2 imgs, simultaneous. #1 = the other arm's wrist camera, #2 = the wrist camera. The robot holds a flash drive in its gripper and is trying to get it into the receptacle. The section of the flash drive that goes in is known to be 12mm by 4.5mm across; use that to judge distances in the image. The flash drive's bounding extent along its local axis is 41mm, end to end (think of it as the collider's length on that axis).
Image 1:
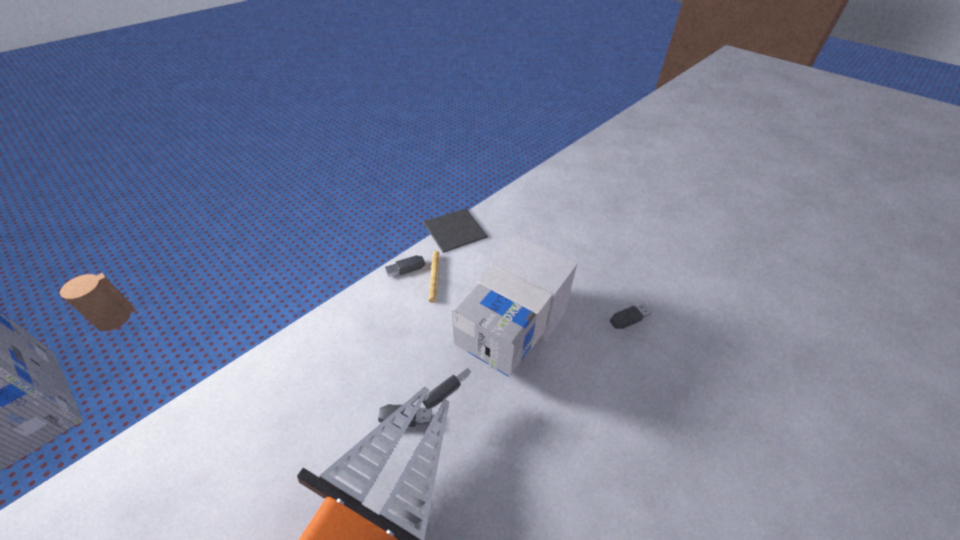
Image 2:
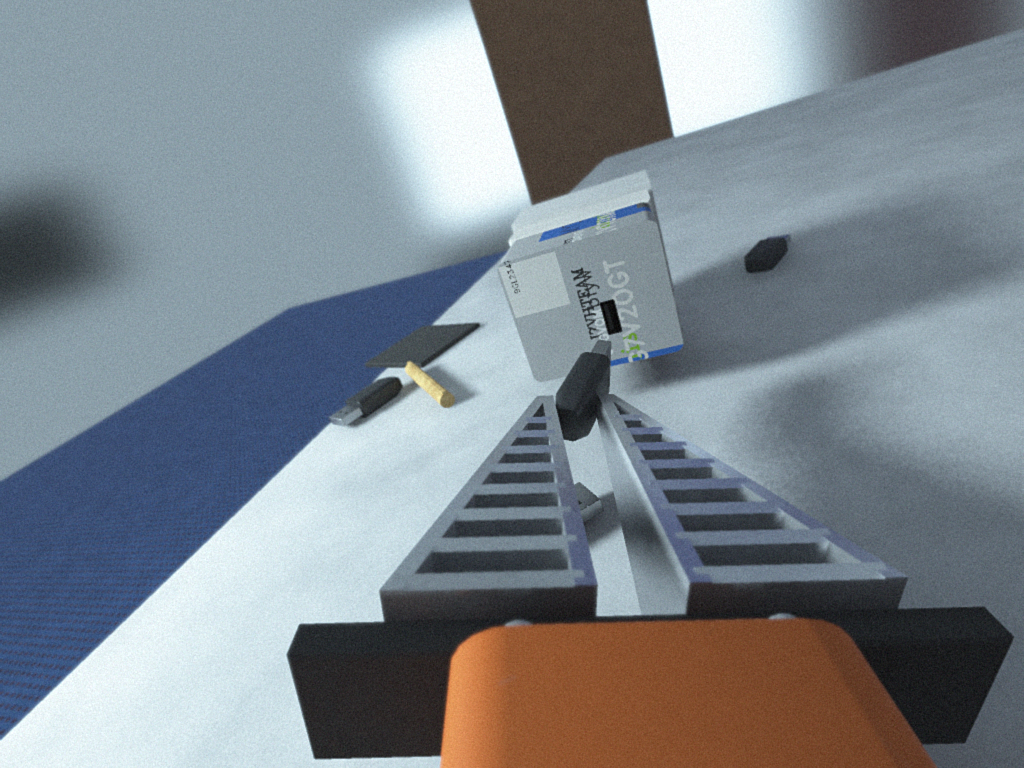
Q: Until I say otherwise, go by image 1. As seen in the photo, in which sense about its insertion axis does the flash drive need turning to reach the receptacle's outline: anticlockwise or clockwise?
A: anticlockwise
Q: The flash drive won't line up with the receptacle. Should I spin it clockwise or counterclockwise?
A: Spin it 17° counterclockwise.
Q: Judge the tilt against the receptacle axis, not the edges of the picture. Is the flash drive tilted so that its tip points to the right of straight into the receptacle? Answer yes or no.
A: yes
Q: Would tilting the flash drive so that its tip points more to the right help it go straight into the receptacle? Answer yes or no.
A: no
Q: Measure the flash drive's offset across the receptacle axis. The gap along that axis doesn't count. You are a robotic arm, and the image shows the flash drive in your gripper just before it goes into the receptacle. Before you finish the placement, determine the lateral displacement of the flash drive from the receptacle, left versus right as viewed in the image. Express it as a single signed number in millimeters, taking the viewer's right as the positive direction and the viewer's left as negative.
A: -1.8 mm
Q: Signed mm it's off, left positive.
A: 1.8 mm
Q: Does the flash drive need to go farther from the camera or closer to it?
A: Closer to the camera, by 5.7 mm.
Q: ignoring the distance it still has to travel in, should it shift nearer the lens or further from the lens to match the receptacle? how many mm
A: nearer the lens, 5.7 mm
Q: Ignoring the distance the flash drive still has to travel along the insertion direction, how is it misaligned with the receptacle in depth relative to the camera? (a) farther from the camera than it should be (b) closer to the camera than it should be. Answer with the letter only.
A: a
